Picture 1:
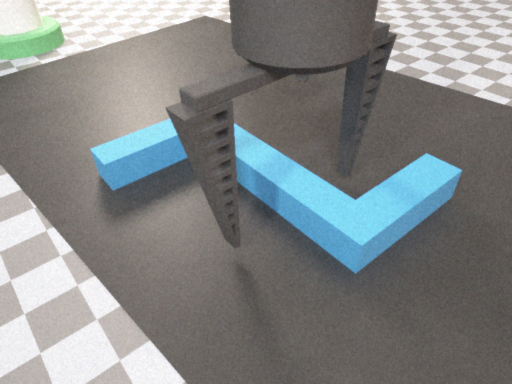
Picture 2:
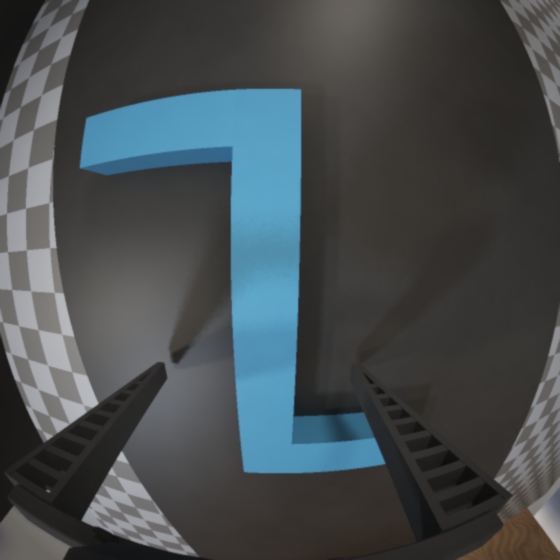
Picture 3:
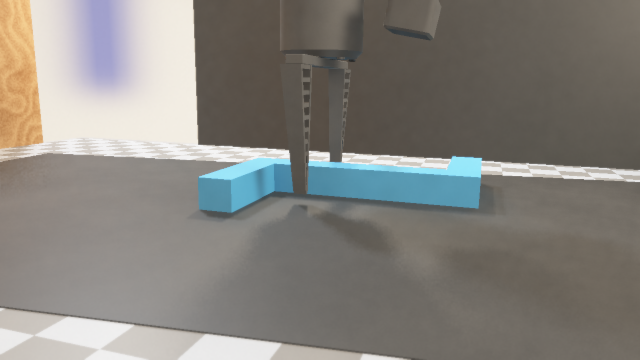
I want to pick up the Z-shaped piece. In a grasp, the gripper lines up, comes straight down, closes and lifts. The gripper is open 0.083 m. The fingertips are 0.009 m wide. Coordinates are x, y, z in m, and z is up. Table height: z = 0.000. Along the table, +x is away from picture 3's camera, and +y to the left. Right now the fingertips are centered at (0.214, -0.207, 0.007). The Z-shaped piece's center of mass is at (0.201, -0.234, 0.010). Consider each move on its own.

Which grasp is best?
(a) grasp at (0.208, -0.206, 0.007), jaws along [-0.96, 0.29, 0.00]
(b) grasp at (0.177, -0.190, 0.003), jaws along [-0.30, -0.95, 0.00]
(a)
